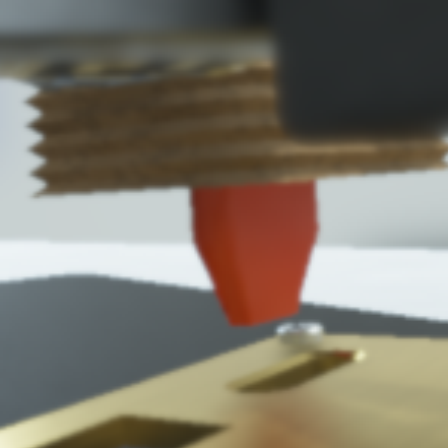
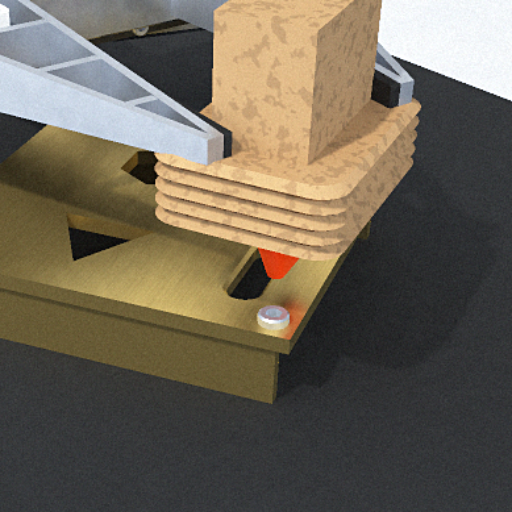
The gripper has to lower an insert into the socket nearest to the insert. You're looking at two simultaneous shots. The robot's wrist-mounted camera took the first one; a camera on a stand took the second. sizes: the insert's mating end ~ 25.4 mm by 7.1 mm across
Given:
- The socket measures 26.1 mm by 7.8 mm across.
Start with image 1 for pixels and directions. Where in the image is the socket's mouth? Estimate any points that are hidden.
(298, 369)
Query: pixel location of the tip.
(264, 318)
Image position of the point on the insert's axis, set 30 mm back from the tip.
(250, 105)
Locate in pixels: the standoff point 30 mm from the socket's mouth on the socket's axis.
(283, 140)
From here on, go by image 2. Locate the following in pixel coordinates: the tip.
(284, 264)
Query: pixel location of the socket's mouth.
(257, 269)
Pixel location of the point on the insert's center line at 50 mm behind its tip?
(300, 37)
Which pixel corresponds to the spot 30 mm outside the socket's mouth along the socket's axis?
(264, 144)
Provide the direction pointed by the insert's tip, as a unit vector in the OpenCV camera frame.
[-0.04, 0.76, 0.65]
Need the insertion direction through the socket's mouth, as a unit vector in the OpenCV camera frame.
[-0.04, 0.76, 0.65]
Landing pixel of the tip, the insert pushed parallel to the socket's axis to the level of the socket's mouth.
(282, 286)
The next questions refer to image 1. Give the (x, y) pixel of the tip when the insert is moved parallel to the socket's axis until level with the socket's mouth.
(267, 358)
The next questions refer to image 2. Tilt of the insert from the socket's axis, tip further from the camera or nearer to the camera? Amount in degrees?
0 deg
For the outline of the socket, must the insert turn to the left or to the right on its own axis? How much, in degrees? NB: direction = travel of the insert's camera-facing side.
Right, 4 deg
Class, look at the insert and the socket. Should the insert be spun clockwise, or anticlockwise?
anticlockwise
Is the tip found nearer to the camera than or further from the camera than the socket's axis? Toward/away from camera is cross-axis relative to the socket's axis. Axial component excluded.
Nearer
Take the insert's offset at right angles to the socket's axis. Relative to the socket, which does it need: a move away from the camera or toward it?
away
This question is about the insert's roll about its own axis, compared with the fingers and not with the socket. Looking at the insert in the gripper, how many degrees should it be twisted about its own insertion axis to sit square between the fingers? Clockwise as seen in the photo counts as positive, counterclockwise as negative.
28°
